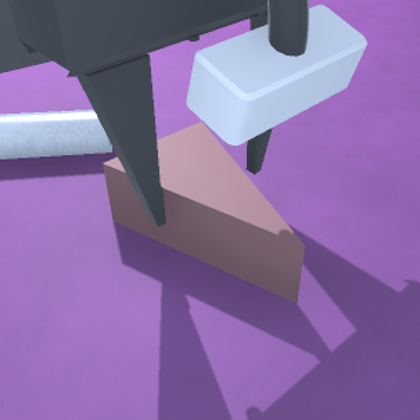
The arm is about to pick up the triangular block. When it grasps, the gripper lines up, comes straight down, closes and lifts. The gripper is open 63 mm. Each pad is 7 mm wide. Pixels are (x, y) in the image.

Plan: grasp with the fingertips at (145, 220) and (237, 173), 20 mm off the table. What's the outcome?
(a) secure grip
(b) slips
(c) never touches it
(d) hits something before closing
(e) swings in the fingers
a
